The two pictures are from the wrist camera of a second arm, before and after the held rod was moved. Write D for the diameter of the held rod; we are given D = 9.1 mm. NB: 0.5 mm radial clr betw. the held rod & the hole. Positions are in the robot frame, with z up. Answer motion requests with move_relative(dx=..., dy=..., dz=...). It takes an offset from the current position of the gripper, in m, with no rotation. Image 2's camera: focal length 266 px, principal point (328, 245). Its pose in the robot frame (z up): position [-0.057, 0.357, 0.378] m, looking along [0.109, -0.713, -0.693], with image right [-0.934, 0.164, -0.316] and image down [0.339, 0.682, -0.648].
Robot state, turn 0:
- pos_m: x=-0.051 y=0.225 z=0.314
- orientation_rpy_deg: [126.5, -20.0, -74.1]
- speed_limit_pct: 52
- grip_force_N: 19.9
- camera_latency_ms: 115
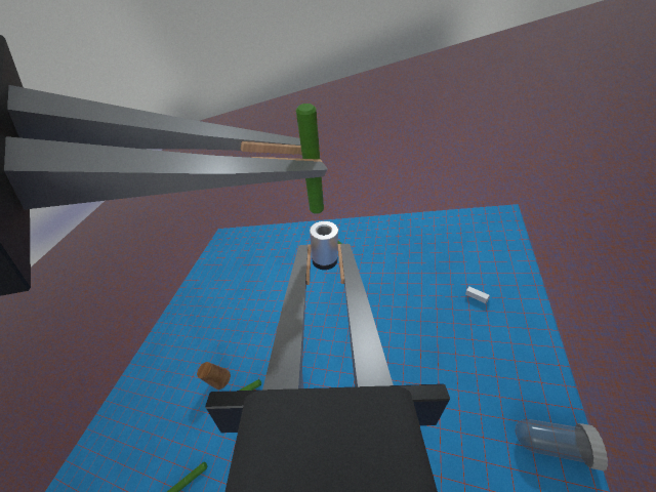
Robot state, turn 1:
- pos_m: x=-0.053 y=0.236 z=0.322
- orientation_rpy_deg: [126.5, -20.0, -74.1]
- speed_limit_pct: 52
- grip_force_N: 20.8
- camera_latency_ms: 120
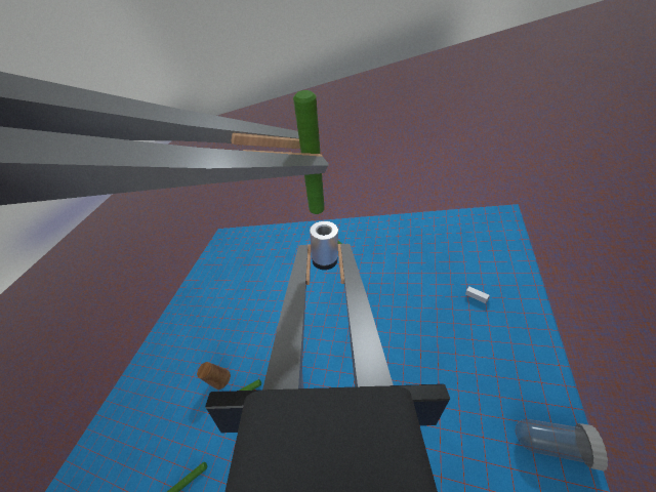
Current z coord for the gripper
0.322 m

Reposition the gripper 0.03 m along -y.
move_relative(dx=0.000, dy=-0.030, dz=0.000)

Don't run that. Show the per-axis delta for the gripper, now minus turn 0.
x=-0.002 y=0.011 z=0.008
